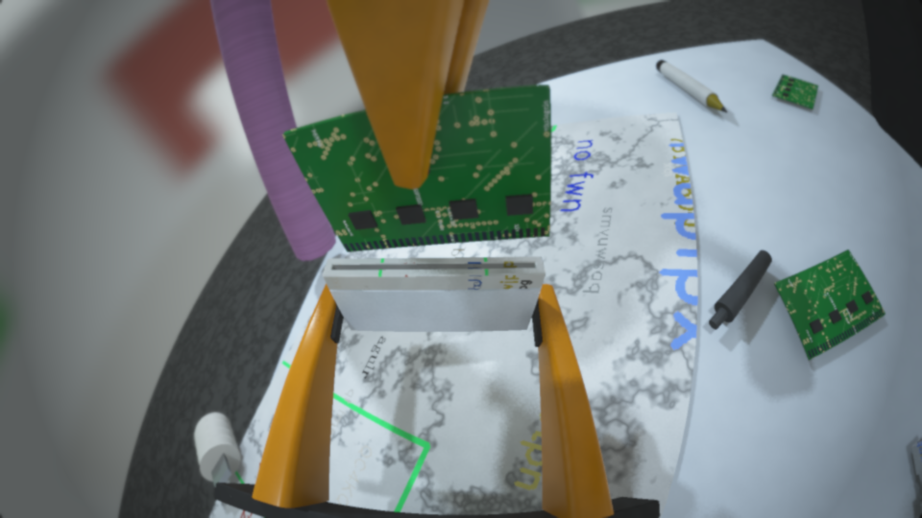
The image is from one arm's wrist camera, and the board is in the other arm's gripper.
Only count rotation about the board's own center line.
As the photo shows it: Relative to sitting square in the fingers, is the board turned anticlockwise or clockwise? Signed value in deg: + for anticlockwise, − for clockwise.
16
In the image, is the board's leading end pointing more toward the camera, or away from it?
away
